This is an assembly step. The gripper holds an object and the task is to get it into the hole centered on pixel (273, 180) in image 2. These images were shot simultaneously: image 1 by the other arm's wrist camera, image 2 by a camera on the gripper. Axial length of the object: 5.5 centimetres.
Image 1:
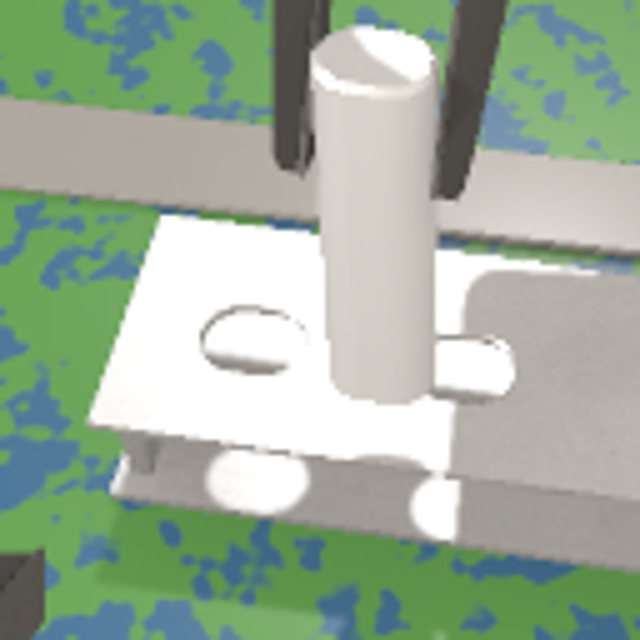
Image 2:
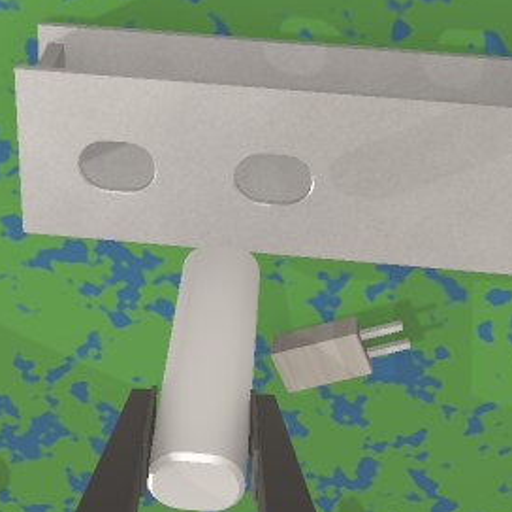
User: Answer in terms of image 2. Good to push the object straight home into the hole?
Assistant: Not yet. Tilt the object's rear end 4° away from the viewer, pivoting on its tip. Shift the object 7.2 mm to the right and 11.4 mm toward the viewer. Then guide it straight in.
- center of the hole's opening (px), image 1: (462, 367)
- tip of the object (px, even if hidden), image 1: (382, 375)
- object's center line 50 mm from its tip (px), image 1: (375, 91)
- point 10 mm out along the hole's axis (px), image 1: (460, 325)
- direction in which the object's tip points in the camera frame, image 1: [-0.06, 0.68, 0.73]
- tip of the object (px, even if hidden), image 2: (221, 268)
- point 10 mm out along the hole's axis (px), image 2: (270, 211)
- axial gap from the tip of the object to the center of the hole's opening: 12.9 mm
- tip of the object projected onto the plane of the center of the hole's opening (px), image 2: (228, 227)
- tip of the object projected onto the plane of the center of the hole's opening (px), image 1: (388, 429)

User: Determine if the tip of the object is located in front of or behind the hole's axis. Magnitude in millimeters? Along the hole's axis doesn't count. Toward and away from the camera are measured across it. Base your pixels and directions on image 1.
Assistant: in front, 8.7 mm

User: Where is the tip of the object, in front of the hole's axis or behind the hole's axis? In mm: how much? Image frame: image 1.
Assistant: in front, 8.7 mm

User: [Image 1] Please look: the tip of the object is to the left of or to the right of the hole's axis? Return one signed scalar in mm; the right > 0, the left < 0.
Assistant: -10.3

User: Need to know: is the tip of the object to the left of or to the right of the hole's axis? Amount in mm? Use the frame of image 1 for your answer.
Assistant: left, 10.3 mm
